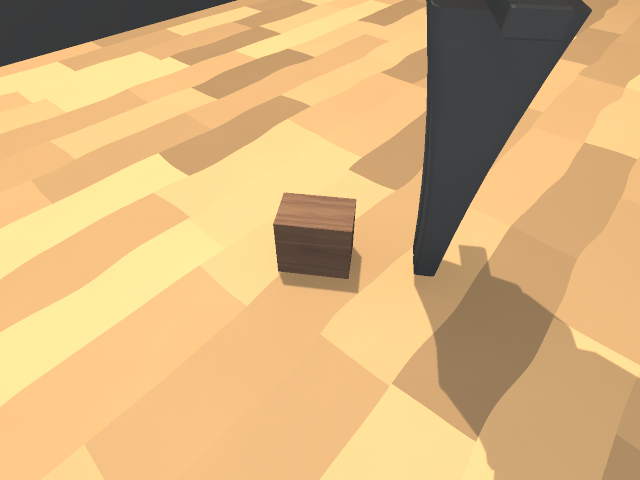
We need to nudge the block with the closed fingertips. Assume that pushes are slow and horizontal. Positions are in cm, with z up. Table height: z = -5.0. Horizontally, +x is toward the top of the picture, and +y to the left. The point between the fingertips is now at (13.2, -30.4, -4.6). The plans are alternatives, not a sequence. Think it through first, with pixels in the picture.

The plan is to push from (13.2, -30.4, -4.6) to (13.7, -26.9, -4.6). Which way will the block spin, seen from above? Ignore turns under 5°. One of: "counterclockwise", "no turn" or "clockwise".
Center of mass: (316, 236)
Path: (422, 262) to (344, 254)
The line of the push goes through the center of mass.
That leaves almost no lever to turn it.
Answer: no turn

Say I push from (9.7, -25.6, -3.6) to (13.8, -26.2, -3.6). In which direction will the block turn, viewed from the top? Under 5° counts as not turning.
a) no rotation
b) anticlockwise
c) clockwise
Center of mass: (316, 236)
Path: (314, 315) to (328, 239)
Looking along the push, its line passes 0.6 cm right of the center of mass.
Pushing on the right turns it counterclockwise.
Answer: b
